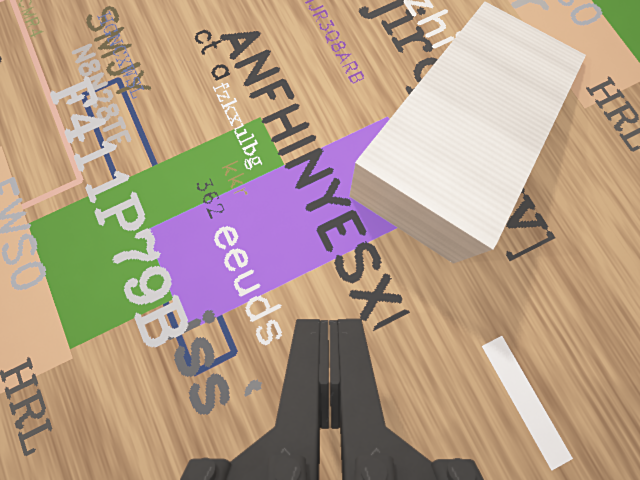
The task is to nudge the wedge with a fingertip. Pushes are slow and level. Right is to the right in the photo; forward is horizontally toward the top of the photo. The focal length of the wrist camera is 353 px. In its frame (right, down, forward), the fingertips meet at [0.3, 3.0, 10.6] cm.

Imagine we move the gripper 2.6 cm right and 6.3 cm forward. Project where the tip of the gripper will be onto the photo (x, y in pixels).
[407, 143]

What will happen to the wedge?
It slides, and turns clockwise by about 15° (seen from above).
